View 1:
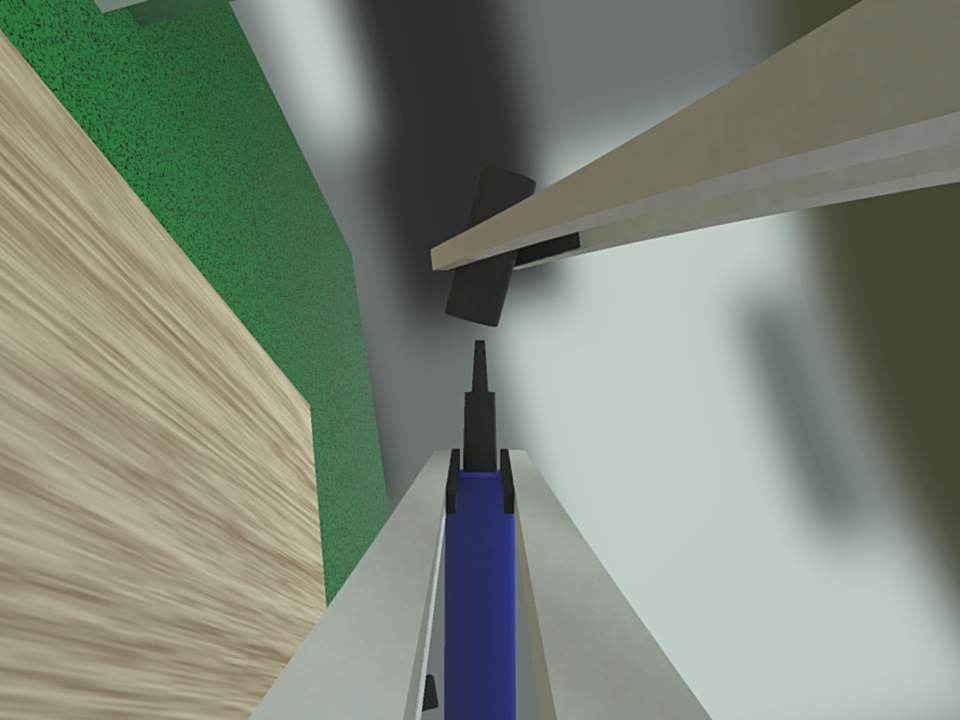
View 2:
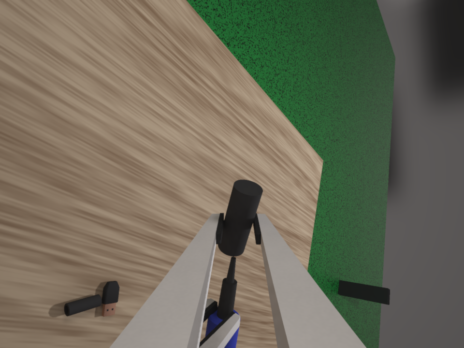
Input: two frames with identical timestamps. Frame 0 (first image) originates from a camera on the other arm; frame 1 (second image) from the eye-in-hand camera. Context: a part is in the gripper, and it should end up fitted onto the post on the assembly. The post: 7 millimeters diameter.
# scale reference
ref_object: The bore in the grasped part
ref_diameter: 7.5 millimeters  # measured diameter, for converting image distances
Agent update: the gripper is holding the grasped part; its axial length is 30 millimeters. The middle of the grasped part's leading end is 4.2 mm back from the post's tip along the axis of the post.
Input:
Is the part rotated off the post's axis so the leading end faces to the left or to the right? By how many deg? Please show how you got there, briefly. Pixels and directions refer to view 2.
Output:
Leading end at (230, 247)
30 mm back along its center line: (248, 187)
If it were straight, that would be at (241, 178)
The difference has a component of 7.9 px to the right
At about 2.55 px/mm, that's 7.9 / 2.55 = 3.1 mm
Its tail end leans asin(3.1 / 30) = 6° that way, so its leading end points to the left
Answer: 6 deg left

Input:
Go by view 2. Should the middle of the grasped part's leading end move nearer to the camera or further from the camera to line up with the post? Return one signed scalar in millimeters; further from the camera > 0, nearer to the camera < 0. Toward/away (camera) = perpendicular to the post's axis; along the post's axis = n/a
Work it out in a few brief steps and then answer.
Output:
View 2: leading end at (230, 247), post at (233, 257)
View 1: leading end at (470, 320), post at (479, 340)
Let g be the gap along the axis, d the offset away from view 2's camera, and s the offset to the right in view 2
s ≈ -1.8 mm
In view 2 it looks 4.1 mm out along the axis: 0.91 g + 0.41 d = 4.1
In view 1 it looks -1.9 mm across the axis (right is positive): -0.56 d + 0.83 s = -1.9
Solving: g = 4.2 mm, d = 0.7 mm
Answer: -0.7

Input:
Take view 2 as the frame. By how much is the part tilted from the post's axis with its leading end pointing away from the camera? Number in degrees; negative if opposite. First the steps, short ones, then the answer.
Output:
If it were straight, the part would be seen about 68° from end-on
It's seen about 50° from end-on
Its tail end leans 68 - 50 = 18° nearer to the camera, so its leading end points further from the camera
Answer: +18
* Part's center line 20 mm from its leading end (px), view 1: (496, 225)
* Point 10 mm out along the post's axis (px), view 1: (479, 292)
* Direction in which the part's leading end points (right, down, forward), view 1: [-0.26, 0.96, 0.11]
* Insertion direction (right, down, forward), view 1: [0.00, 1.00, -0.10]
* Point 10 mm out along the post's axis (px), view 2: (237, 235)
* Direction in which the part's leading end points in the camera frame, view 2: [-0.22, 0.86, 0.45]
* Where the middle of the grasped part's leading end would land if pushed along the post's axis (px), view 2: (229, 256)
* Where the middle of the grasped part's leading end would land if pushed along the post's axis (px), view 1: (470, 340)
